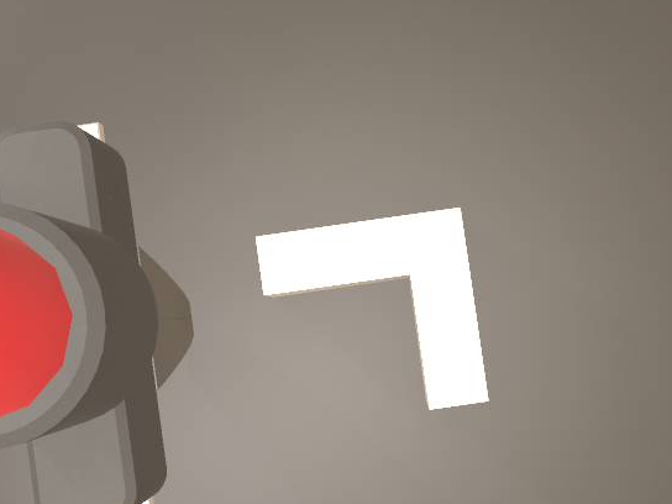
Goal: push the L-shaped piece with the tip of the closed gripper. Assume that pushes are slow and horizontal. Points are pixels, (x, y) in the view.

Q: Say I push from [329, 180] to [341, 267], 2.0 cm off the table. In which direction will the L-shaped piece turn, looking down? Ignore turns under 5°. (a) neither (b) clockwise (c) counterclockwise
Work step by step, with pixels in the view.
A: In the view, it goes mostly down.
The center of mass is at [396, 286].
The push's line passes left of the center of mass.
Pushing down, left of the center of mass, turns it counterclockwise.
Answer: c
